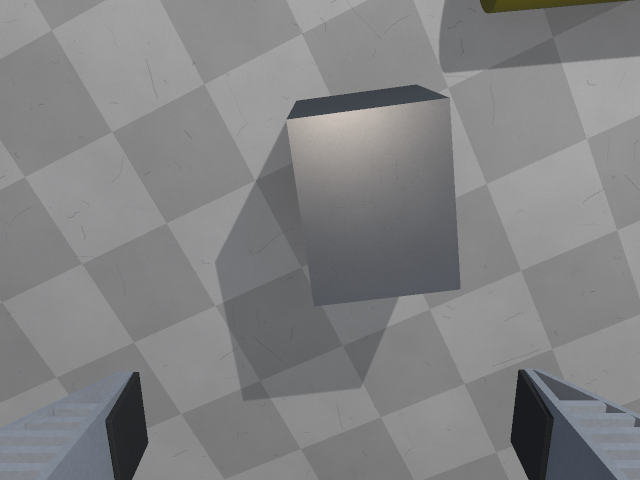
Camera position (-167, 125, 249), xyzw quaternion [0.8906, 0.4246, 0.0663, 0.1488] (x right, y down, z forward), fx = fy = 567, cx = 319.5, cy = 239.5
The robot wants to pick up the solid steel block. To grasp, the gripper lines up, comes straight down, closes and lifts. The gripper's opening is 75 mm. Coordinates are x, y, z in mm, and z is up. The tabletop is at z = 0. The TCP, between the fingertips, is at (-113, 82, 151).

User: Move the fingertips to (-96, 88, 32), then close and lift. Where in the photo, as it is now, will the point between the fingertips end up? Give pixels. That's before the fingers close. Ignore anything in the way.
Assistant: (364, 250)

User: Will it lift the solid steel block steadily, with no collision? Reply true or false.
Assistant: false

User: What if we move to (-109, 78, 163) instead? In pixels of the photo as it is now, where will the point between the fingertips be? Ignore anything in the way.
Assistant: (325, 472)

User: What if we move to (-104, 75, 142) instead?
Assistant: (332, 426)

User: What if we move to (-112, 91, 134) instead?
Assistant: (361, 344)

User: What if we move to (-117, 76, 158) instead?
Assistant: (291, 432)

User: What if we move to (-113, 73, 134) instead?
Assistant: (300, 382)
